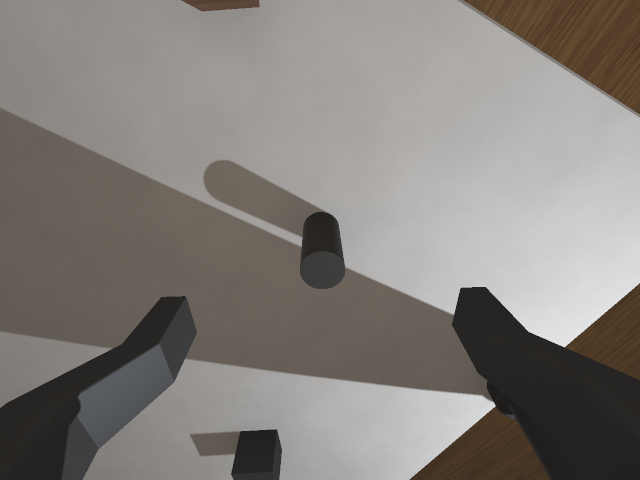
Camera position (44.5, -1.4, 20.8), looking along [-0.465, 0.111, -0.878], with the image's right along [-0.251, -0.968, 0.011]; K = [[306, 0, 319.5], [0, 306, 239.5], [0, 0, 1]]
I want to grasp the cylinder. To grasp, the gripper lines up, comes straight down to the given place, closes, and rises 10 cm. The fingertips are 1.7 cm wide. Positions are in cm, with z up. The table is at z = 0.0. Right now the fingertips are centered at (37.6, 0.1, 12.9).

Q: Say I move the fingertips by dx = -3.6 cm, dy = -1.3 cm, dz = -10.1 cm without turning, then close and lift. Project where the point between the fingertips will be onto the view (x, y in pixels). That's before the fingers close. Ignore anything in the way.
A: (351, 245)

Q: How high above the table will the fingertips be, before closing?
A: 2.7 cm

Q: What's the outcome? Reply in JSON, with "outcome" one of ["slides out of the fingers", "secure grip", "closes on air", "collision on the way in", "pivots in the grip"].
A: {"outcome": "secure grip"}
